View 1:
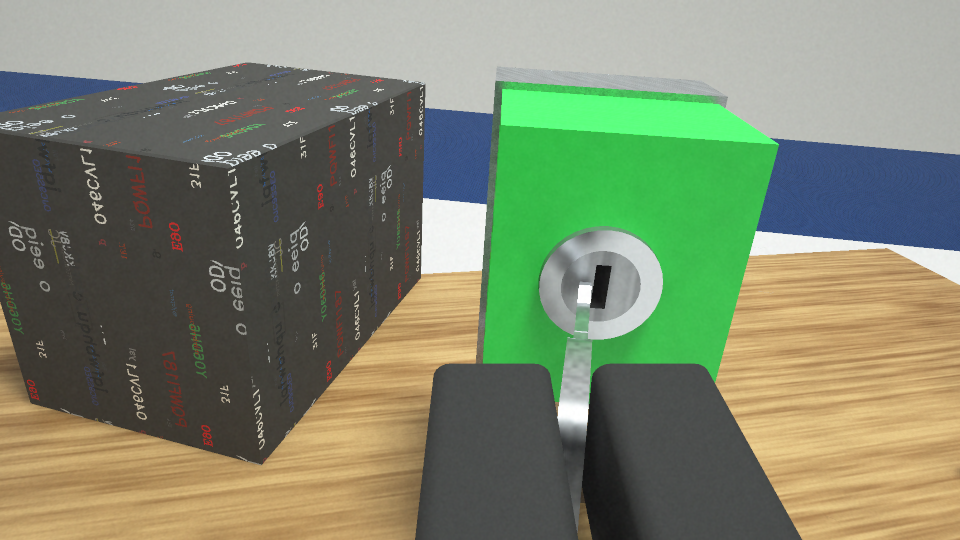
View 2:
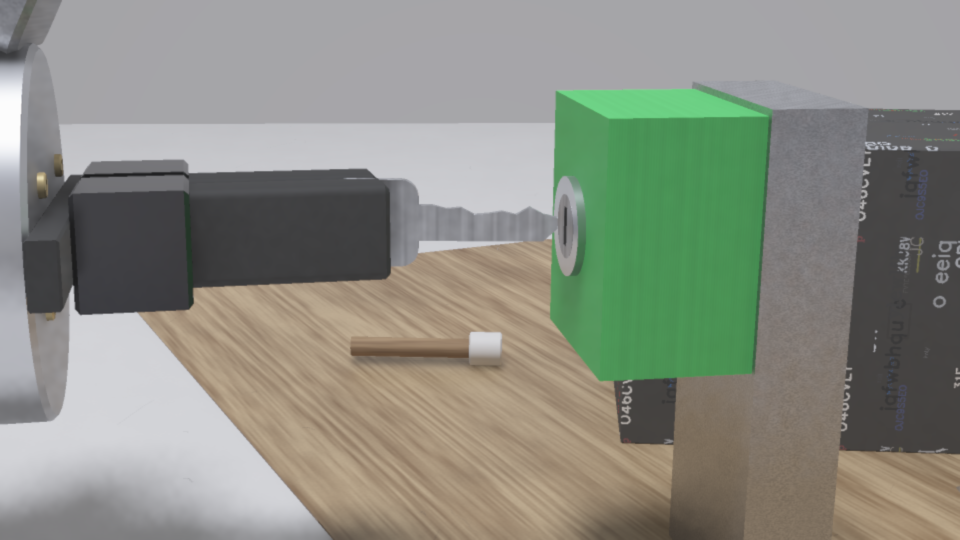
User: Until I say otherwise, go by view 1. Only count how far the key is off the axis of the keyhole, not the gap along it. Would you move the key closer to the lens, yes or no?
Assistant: No

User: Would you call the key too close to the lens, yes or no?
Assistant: Yes

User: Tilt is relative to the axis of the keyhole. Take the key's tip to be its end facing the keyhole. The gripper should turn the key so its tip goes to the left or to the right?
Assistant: So the tip goes to the left.

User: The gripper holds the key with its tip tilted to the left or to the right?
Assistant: The tip is tilted to the right.

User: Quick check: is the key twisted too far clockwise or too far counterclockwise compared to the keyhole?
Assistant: counterclockwise

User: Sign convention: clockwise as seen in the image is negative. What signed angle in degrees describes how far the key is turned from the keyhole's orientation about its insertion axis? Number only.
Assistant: 4

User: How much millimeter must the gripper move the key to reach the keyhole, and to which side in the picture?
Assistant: 2.6 mm to the right

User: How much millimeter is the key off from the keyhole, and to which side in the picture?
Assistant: 2.6 mm to the left

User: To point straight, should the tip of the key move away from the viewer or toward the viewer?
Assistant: toward

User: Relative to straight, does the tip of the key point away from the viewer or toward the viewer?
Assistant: away

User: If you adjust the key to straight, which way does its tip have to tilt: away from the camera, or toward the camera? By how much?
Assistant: Toward the camera, 3 degrees
